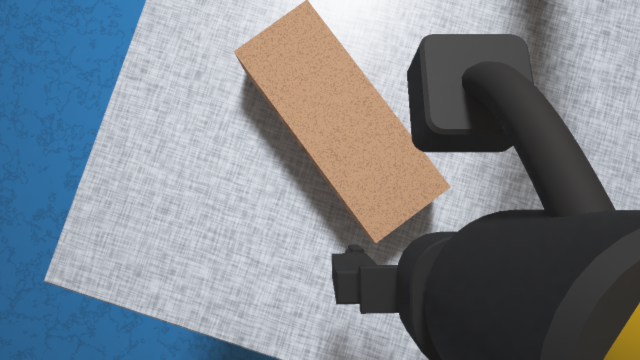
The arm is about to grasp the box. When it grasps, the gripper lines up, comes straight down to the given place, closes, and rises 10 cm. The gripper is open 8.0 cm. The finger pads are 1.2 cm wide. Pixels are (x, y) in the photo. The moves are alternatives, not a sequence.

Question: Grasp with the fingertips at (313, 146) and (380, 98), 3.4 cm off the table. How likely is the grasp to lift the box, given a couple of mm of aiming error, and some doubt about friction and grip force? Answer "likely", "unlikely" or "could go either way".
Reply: unlikely

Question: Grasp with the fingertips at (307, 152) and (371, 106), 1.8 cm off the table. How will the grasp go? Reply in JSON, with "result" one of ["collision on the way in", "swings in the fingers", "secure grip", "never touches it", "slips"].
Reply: {"result": "collision on the way in"}

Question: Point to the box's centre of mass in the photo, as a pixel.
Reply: (339, 124)
